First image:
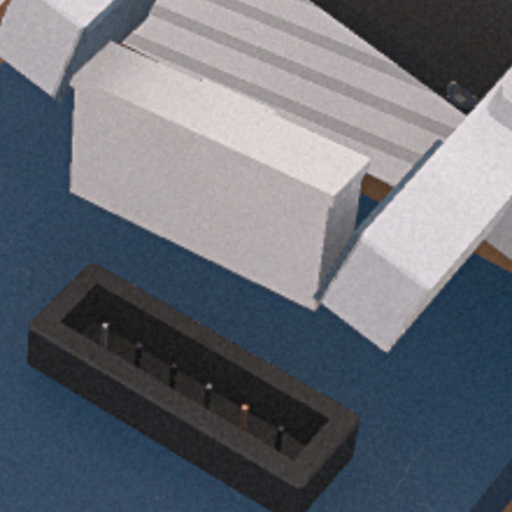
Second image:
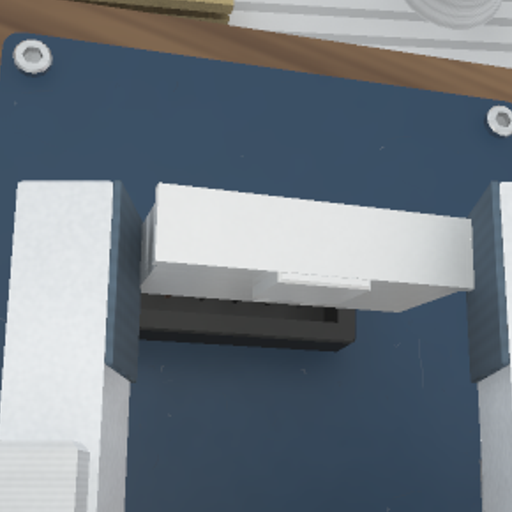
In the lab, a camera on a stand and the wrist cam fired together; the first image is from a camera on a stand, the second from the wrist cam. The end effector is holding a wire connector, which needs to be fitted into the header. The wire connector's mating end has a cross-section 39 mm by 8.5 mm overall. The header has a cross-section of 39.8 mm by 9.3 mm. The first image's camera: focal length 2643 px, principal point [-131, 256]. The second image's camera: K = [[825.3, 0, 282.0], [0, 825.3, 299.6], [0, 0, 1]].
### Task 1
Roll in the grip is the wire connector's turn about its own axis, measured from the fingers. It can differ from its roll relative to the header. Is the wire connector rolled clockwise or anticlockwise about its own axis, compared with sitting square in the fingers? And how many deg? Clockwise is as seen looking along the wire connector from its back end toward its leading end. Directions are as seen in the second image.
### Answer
1° clockwise
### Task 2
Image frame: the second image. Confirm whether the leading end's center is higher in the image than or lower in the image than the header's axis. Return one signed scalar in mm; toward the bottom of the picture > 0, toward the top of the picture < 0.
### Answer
3.8
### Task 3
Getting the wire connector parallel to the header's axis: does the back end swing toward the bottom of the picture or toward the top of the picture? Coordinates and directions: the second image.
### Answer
up
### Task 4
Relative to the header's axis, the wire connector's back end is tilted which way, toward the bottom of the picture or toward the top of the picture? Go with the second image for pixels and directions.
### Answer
down
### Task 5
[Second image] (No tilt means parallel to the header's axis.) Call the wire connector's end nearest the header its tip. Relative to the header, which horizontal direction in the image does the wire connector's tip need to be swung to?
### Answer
Right
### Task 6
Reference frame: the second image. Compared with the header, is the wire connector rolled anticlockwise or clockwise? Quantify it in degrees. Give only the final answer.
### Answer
1° anticlockwise
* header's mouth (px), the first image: [192, 369]
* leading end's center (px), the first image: [206, 234]
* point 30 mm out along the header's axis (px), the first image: [212, 226]
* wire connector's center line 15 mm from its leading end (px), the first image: [214, 150]
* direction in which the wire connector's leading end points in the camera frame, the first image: [0.02, 0.73, 0.68]
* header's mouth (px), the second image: [226, 288]
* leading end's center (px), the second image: [273, 274]
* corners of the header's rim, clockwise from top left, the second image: [108, 252], [337, 271], [338, 322], [104, 306]
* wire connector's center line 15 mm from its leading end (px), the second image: [309, 250]
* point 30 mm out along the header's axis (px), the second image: [266, 232]
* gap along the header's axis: 23.3 mm
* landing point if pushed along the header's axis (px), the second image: [241, 310]
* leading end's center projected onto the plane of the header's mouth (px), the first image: [191, 344]
